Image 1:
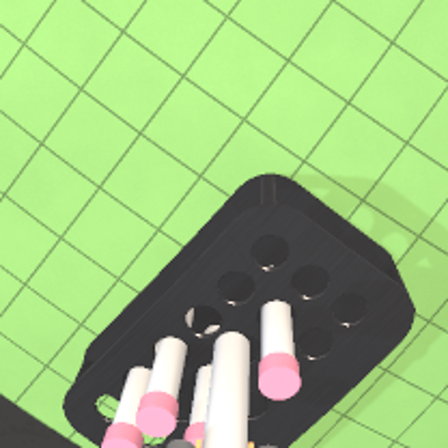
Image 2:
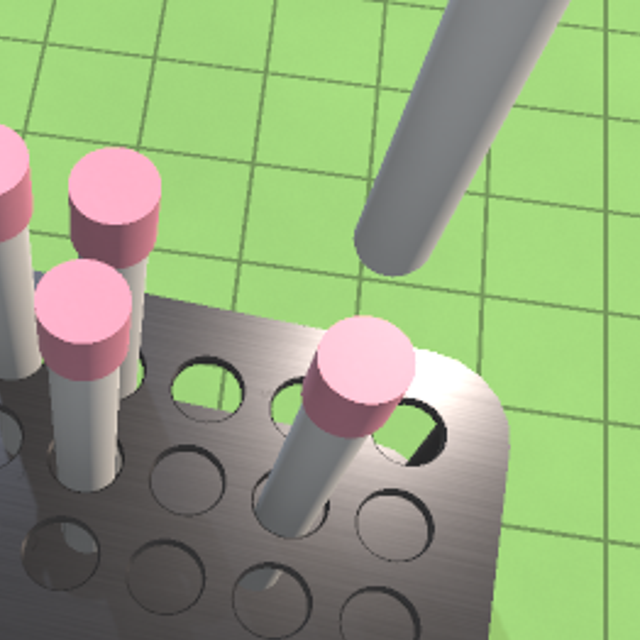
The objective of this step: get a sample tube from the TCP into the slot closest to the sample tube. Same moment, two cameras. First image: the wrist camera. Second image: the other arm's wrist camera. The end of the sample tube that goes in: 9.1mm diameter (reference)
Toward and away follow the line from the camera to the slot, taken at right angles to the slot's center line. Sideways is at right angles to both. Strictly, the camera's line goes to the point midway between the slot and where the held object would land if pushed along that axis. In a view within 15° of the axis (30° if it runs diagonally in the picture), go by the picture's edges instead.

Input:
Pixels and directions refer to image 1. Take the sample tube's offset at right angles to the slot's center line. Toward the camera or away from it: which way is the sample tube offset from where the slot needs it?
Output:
Toward
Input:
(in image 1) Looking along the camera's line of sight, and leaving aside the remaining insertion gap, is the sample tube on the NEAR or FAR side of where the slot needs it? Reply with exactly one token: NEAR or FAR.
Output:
NEAR
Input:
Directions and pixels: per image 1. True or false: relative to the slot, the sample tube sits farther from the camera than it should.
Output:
False
